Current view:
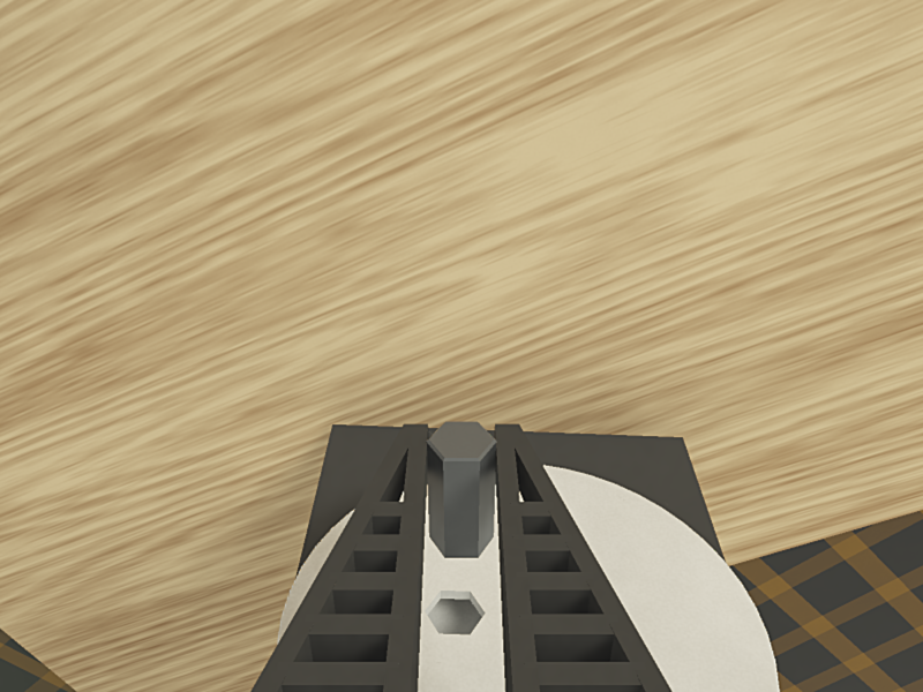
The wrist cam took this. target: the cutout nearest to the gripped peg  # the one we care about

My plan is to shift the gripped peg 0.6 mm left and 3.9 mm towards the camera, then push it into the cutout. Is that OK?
Not yet. That move goes the wrong way. Swing the gripped peg's rear end 2° right, pivoting on its tip. Shift the gripped peg 0.6 mm left and 3.9 mm away from the camera. Then slide it straight in.
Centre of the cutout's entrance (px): (455, 612)
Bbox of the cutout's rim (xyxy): [426, 590, 483, 634]
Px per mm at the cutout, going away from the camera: 3.5
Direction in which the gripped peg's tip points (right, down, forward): [0.00, 0.84, 0.54]

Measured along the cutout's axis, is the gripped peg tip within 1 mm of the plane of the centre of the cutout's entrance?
No
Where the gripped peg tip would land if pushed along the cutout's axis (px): (457, 626)
